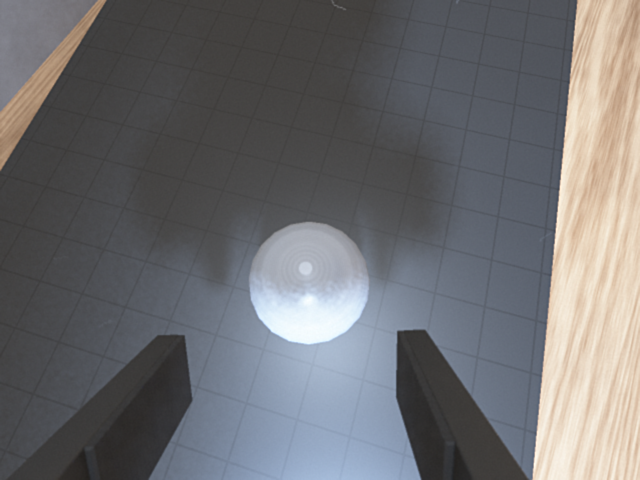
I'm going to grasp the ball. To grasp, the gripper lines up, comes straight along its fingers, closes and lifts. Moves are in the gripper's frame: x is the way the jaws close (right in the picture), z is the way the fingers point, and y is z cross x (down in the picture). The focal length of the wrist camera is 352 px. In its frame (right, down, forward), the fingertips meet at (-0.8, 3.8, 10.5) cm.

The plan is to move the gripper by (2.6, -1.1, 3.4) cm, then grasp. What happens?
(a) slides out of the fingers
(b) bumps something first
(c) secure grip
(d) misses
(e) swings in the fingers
b
